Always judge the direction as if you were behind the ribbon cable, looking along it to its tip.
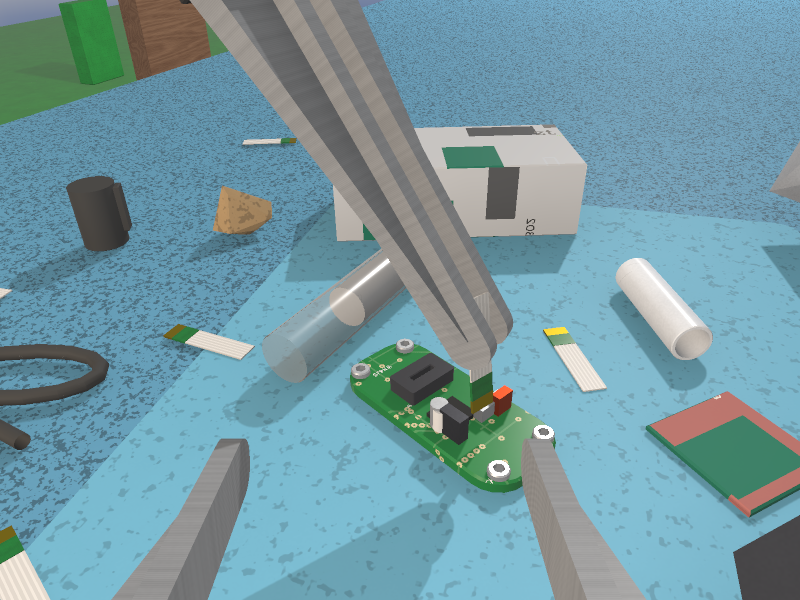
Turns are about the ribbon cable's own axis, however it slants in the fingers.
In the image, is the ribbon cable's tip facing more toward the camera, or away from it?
Away
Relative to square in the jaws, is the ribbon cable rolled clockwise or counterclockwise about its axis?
Clockwise
